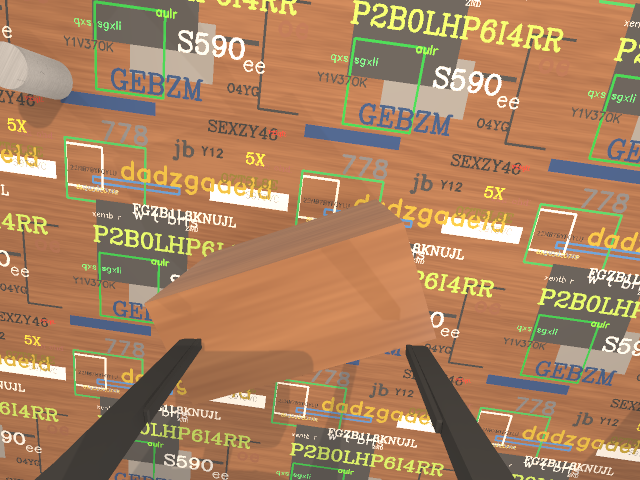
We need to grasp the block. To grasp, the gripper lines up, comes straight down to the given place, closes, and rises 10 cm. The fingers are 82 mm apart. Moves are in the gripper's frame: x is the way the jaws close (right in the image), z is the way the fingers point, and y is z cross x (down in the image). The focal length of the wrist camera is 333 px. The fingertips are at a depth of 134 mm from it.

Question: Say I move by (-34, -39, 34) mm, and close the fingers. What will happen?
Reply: A finger hits the block on the way in.
